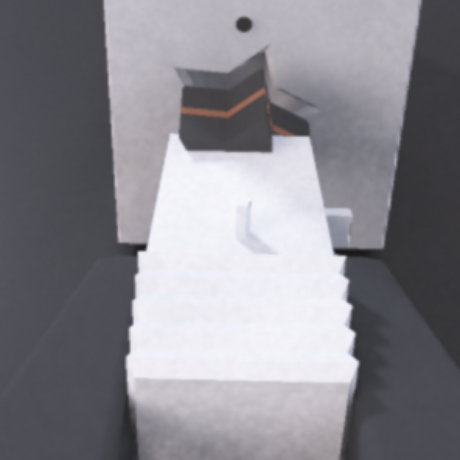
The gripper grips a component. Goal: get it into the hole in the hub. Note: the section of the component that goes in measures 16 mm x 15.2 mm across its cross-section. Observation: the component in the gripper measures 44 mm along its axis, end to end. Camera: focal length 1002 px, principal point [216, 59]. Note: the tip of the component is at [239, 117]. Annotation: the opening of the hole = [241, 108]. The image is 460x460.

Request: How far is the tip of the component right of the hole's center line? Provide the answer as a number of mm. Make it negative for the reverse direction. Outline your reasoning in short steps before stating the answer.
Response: Tip at [239, 117], hole at [241, 108]
Gap along the axis ≈ 4.4 mm
Pushed straight in, it lands at [239, 95]
Its miss has a component of 2.0 px left
Scale that way ≈ 8.01 px/mm
Offset = 2.0 / 8.01 = 0.2 mm
=> -0.2
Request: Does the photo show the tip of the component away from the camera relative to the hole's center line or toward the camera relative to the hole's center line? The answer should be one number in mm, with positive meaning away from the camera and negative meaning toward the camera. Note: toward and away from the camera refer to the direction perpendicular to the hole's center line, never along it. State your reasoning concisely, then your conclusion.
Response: Tip at [239, 117], hole at [241, 108]
Gap along the axis ≈ 4.4 mm
Pushed straight in, it lands at [239, 95]
Its miss has a component of 12.7 px toward the camera
Scale that way ≈ 6.34 px/mm
Offset = 12.7 / 6.34 = 2.0 mm
=> -2.0
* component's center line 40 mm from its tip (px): [239, 401]
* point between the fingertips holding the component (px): [239, 272]
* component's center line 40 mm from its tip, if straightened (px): [238, 402]
